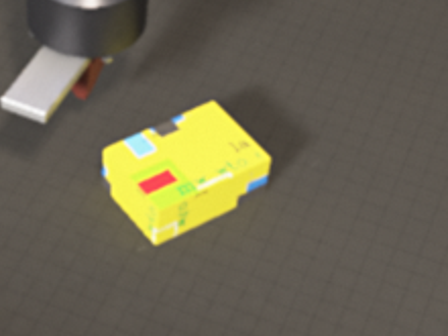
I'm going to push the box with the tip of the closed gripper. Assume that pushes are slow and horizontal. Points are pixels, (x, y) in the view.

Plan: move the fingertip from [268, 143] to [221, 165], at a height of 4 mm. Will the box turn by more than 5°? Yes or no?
No

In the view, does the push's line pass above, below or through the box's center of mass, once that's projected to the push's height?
Through it

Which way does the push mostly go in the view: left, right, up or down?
left
